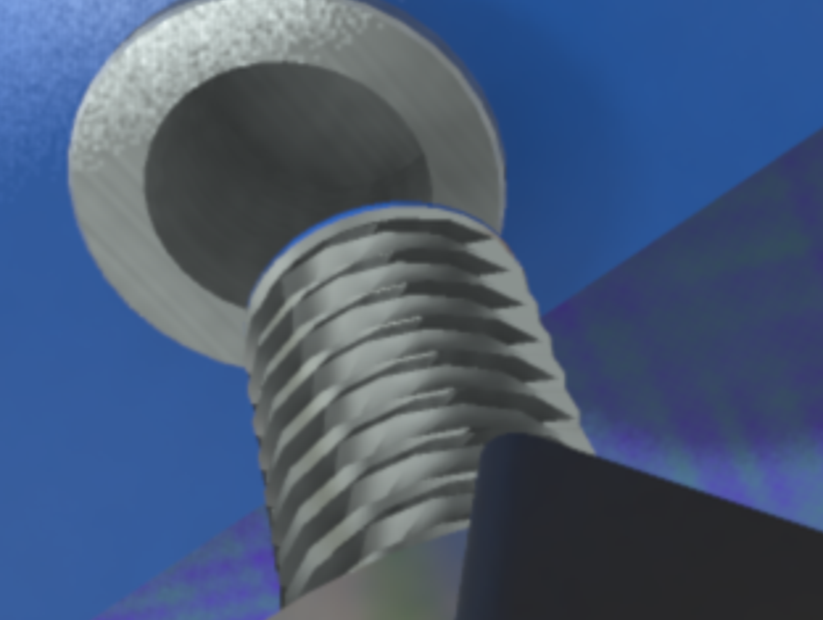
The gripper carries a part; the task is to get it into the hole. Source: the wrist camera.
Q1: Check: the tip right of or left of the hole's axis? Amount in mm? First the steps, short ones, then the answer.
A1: Tip at x=386, y=308, hole at x=289, y=194
Gap along the axis ≈ 12.4 mm
Pushed straight in, it lands at x=402, y=228
Its miss has a component of 117.7 px right
Scale that way ≈ 13.27 px/mm
Offset = 117.7 / 13.27 = 8.9 mm
Final answer: Right, 8.9 mm

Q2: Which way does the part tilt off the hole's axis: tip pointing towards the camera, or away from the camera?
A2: Towards

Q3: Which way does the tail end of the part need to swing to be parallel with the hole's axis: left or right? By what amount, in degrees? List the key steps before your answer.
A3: Tip at x=386, y=308
20 mm back along its center line: x=444, y=530
If it were straight, that would be at x=351, y=485
The difference has a component of 105.1 px right
At about 17.44 px/mm, that's 105.1 / 17.44 = 6.0 mm
Its tail end leans asin(6.0 / 20) = 17° that way, so its tip points left
Final answer: Left, 17°
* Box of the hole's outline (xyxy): [144, 61, 432, 317]
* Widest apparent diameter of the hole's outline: 291 px
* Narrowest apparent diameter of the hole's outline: 253 px
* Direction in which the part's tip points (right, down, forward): [-0.32, -0.56, 0.76]
